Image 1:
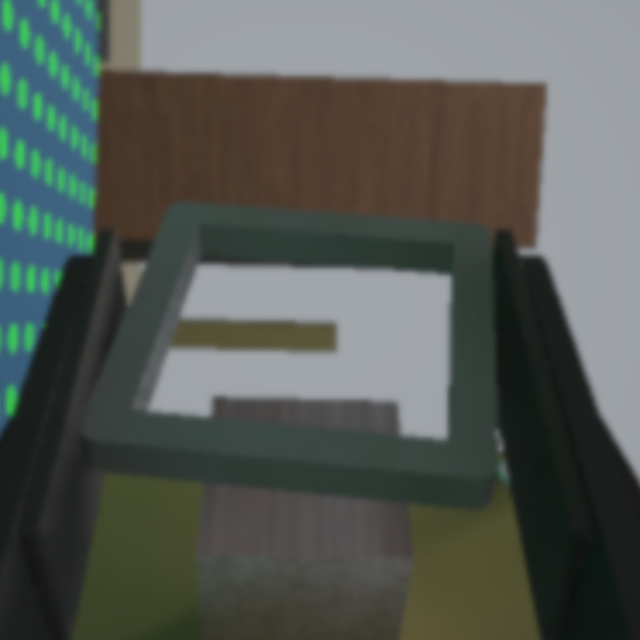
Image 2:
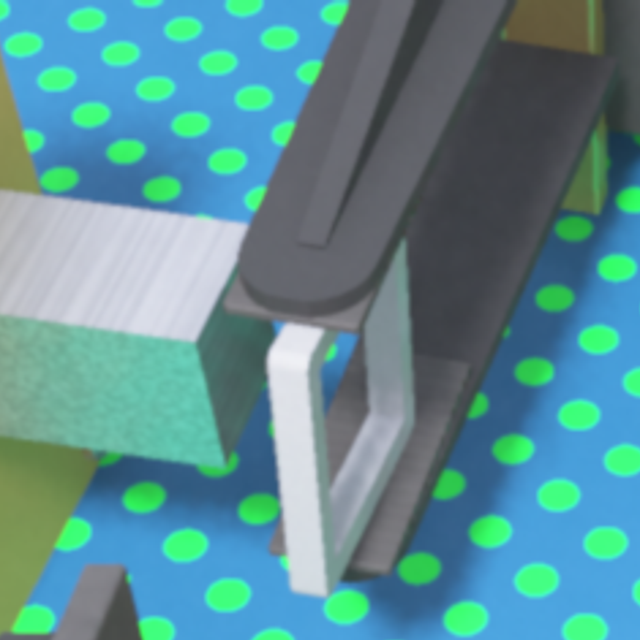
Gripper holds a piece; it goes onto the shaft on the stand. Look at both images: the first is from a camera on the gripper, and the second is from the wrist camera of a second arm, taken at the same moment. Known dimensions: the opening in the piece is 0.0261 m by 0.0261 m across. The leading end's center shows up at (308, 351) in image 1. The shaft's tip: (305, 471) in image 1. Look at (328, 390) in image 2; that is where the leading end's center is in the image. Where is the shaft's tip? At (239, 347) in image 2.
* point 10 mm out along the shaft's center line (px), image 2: (325, 359)

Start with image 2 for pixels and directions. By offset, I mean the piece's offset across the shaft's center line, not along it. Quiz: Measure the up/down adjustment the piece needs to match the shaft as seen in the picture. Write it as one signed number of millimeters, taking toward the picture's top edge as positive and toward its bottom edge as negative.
+3.3 mm

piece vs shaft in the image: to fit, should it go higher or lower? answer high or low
high
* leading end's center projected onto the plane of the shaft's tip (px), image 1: (304, 435)

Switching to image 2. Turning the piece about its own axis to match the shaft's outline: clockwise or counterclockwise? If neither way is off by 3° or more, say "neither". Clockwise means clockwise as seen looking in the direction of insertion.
counterclockwise
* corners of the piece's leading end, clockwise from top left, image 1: (174, 232), (486, 256), (492, 514), (81, 472)

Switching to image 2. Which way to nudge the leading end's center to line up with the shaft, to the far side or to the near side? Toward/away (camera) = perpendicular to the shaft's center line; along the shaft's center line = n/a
far side
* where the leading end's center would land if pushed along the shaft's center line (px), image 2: (226, 375)

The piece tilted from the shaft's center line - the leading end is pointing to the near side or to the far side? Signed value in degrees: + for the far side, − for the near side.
-1

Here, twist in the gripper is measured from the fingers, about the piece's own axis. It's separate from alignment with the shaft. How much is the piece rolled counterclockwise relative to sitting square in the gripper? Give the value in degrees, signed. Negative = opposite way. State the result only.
-7
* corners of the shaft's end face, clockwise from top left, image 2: (253, 225), (280, 352), (225, 468), (194, 341)

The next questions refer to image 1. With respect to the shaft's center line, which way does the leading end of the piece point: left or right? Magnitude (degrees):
right, 2°

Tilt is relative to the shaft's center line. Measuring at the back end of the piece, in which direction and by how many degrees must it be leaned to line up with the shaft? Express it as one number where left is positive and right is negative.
-2°
